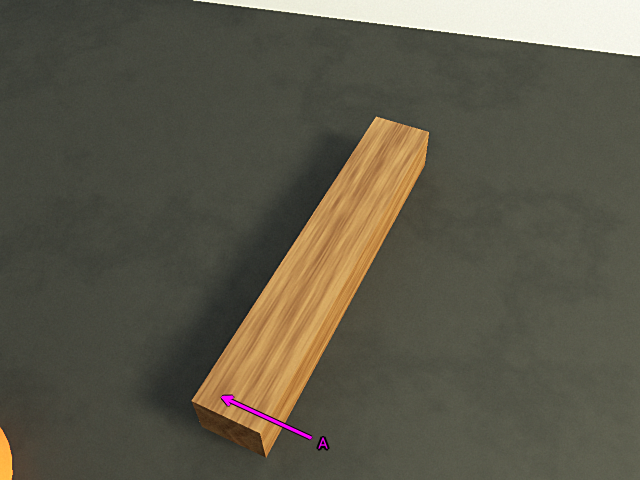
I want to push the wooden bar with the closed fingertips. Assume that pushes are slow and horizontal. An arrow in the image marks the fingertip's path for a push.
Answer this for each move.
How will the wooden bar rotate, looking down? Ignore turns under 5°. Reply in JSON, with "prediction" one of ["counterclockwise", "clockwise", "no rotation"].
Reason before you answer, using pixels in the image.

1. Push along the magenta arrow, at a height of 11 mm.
Center of mass: (329, 261)
Path: (310, 437) to (223, 397)
Looking along the push, its line passes 90 mm left of the center of mass.
Pushing on the left turns it clockwise.
Answer: {"prediction": "clockwise"}
